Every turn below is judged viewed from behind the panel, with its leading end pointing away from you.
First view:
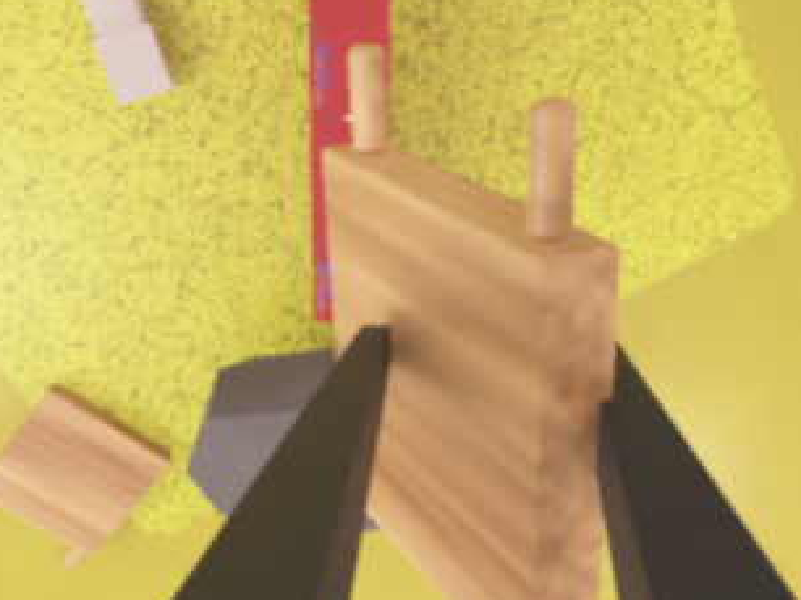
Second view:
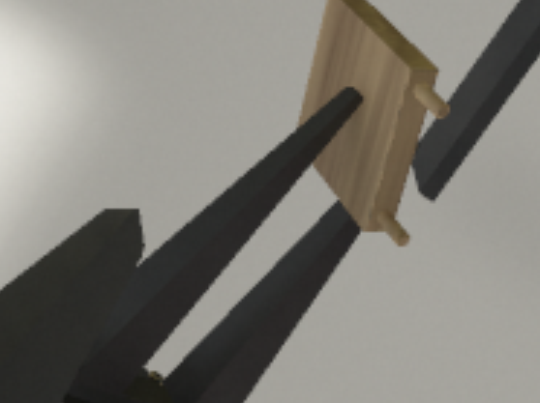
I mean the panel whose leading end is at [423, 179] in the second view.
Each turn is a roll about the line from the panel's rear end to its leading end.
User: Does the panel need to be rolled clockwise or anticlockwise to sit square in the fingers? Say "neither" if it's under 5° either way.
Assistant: Anticlockwise
